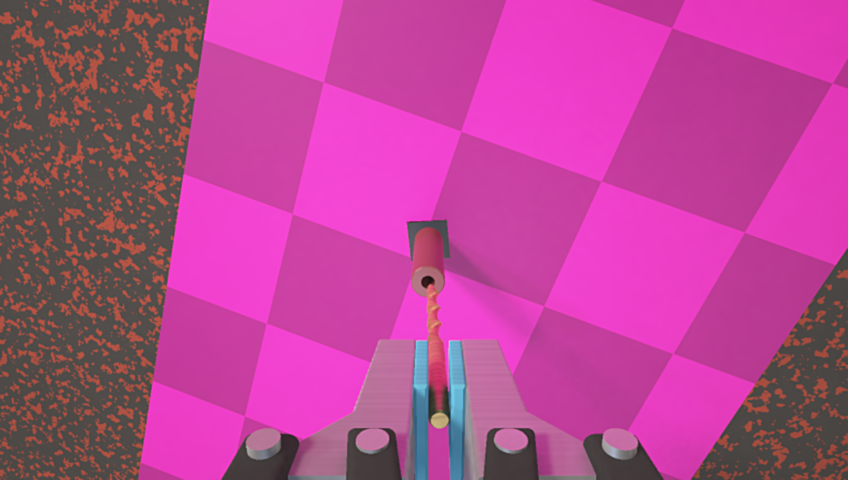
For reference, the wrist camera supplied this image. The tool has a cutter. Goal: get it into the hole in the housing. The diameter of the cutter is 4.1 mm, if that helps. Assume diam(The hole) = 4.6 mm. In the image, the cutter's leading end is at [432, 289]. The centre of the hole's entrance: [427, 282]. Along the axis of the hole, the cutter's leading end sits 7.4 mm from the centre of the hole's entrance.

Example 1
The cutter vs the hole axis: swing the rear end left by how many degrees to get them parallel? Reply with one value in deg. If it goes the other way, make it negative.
1.0
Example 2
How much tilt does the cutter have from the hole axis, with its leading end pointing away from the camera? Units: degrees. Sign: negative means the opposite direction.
1.7
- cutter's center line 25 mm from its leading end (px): [434, 326]
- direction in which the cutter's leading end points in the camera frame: [-0.02, -0.29, 0.96]
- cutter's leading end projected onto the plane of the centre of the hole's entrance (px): [432, 280]
